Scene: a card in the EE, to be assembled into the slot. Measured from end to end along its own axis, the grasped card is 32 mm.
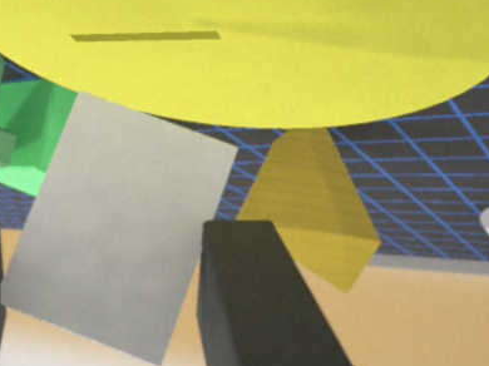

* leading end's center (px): [157, 119]
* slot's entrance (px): [142, 36]
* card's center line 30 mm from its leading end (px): [81, 319]
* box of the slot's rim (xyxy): [68, 30, 221, 42]
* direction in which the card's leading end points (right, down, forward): [0.36, -0.92, 0.18]
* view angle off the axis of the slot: 65 degrees
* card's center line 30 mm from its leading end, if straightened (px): [121, 331]
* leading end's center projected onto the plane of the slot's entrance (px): [172, 31]
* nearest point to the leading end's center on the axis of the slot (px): [126, 122]
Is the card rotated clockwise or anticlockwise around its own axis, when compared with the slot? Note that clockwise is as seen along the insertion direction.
clockwise
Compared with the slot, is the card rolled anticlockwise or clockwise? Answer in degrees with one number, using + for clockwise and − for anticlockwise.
24
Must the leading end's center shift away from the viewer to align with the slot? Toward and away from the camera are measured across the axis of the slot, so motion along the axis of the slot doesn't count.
yes
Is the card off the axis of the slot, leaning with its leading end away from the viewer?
no
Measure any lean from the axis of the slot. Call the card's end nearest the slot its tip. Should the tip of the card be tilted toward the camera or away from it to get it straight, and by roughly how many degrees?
Away from the camera, 4°
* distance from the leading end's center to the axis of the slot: 0.0058 m
